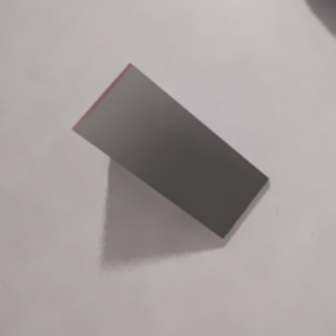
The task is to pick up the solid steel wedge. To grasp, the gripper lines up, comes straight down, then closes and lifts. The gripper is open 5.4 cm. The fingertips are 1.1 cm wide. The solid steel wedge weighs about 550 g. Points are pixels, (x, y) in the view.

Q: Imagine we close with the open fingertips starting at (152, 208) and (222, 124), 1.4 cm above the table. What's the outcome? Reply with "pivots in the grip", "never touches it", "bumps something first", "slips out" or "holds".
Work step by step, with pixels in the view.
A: Way in: clear.
The fingers overlap it by 1.0 cm from their tips.
Width at the pads: 3.8 cm
Once gripped, the pads press on it head-on.
Weight: about 550 g
Center of mass: (165, 146), 1.5 cm horizontally from the middle of where it's gripped
The pads can hold that.
Answer: holds
